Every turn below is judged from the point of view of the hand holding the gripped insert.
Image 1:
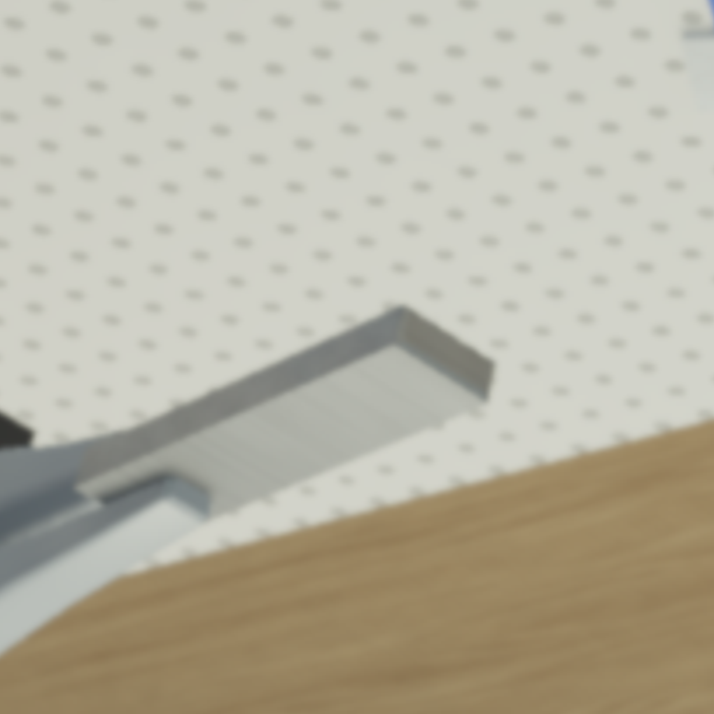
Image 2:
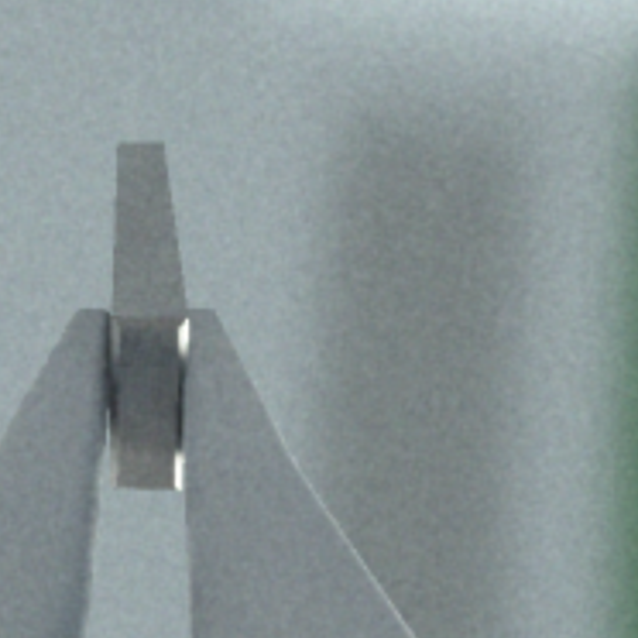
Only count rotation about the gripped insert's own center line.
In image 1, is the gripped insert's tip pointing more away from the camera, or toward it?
Toward
